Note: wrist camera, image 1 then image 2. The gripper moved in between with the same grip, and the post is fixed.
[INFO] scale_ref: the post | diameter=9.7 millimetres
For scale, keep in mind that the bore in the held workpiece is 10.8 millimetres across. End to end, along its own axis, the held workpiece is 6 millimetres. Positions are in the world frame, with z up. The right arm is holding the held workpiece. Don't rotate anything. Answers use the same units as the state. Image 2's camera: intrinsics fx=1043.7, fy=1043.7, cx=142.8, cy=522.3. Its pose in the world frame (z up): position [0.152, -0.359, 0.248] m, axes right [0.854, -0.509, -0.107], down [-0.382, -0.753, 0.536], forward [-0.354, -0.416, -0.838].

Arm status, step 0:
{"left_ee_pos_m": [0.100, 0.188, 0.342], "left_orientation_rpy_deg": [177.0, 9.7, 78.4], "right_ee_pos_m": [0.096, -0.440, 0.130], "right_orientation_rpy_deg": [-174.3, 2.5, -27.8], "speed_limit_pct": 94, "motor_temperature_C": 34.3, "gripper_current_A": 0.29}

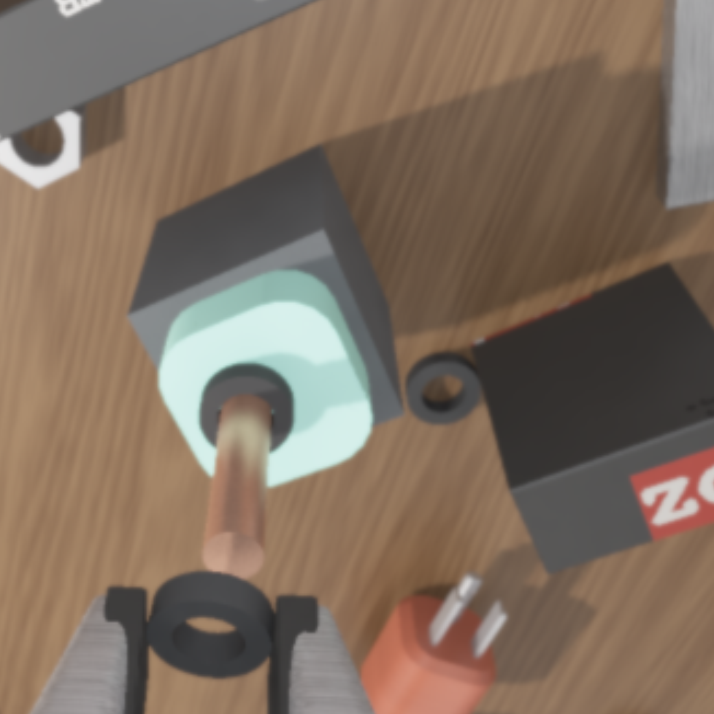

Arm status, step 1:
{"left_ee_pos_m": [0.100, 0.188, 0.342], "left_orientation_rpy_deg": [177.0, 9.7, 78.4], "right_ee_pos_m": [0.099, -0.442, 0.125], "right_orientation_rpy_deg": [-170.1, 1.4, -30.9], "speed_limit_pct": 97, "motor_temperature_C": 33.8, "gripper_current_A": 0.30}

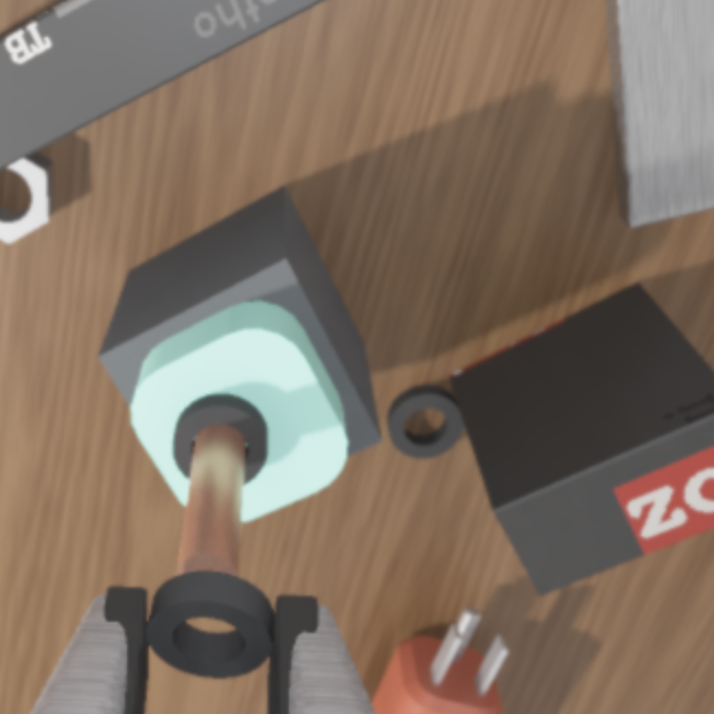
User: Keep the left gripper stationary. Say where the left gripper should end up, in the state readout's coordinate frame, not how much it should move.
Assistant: [0.100, 0.188, 0.342]
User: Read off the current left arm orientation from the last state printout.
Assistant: [177.0, 9.7, 78.4]
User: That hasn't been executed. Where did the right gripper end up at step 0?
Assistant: [0.096, -0.440, 0.130]
